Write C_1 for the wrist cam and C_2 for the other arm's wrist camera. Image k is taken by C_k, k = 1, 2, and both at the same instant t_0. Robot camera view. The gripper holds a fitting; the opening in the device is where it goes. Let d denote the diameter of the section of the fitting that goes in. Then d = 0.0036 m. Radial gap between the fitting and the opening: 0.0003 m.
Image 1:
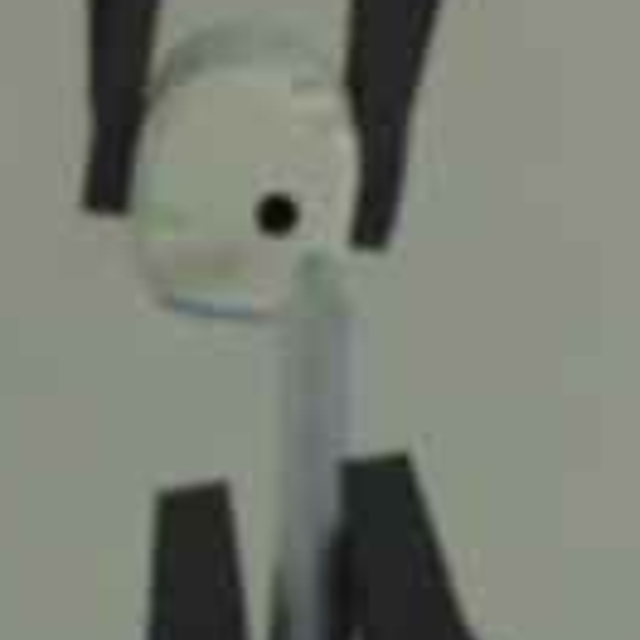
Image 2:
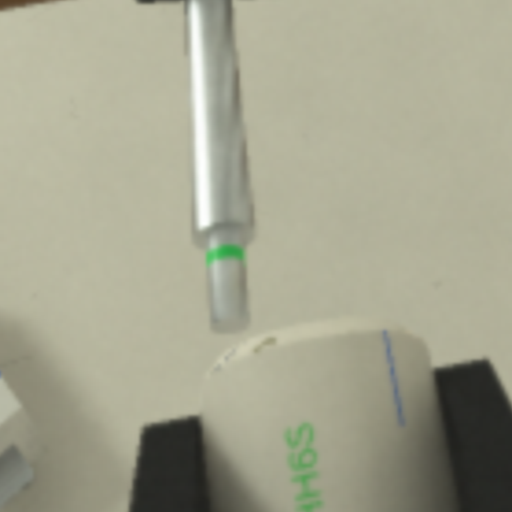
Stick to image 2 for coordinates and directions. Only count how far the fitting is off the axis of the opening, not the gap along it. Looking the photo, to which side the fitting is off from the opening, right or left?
Left
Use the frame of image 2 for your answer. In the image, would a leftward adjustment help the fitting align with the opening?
No
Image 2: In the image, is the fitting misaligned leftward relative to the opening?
Yes
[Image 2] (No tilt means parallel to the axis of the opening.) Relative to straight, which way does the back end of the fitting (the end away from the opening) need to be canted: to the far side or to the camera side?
Camera side
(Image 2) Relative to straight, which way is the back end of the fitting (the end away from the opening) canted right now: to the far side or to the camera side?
Far side
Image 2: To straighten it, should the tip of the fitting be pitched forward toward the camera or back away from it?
The tip should be pitched back away from the camera.
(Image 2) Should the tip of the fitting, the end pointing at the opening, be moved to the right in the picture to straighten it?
Yes
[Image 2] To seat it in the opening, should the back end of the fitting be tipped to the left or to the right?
left
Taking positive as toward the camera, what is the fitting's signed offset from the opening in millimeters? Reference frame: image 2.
-2.5 mm
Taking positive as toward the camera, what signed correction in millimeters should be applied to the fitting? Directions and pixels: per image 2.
+2.5 mm
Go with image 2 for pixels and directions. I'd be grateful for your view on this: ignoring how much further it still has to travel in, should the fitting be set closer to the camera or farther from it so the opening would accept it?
closer
